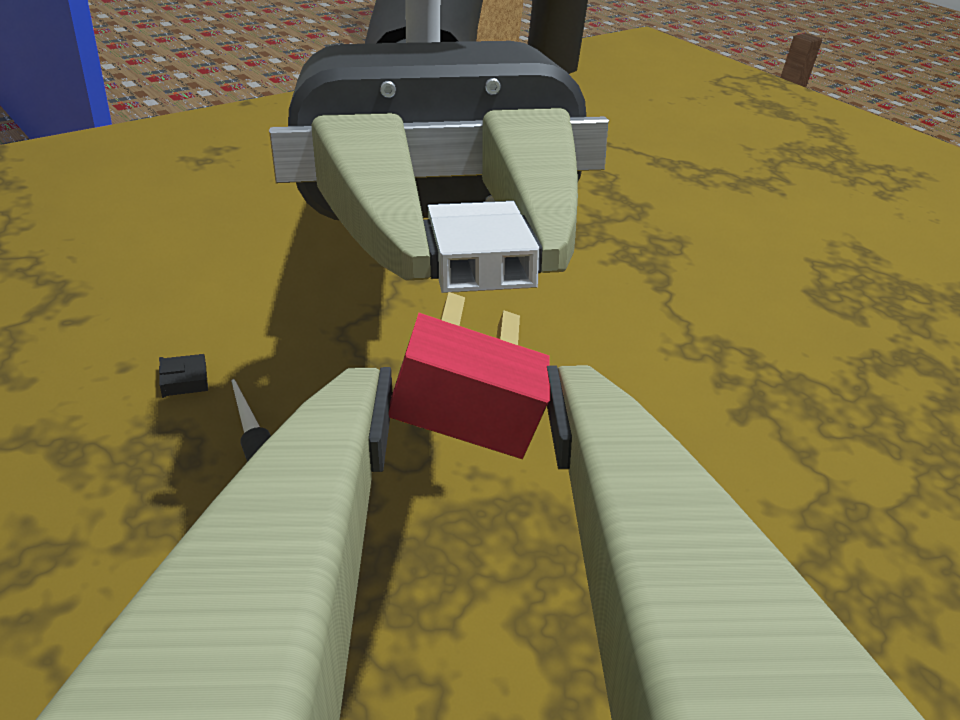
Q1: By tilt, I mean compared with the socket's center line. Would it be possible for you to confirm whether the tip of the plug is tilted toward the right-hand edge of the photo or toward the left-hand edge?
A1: It is tilted toward the right-hand edge.
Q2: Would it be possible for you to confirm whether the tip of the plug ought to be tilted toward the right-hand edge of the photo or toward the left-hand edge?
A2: It ought to be tilted toward the left-hand edge.
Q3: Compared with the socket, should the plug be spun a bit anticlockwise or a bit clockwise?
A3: anticlockwise
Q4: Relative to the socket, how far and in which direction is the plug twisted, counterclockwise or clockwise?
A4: It's twisted 18° clockwise.
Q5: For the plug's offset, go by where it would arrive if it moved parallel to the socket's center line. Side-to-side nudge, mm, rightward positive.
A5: 5 mm
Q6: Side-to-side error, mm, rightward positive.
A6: -5 mm
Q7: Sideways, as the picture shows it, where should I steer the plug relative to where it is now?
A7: Further right
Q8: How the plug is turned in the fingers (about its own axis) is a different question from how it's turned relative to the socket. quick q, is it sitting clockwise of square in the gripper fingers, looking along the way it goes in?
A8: yes
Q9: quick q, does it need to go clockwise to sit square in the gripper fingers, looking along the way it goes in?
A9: no
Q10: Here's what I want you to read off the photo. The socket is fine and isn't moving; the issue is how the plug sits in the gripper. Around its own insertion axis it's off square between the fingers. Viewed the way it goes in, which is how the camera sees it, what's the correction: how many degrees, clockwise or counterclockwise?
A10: 18 degrees counterclockwise
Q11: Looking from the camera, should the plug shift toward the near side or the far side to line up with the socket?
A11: Near side
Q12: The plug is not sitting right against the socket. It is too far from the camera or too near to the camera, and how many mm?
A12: Too far from the camera, by 2 mm.
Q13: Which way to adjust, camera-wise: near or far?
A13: Near.
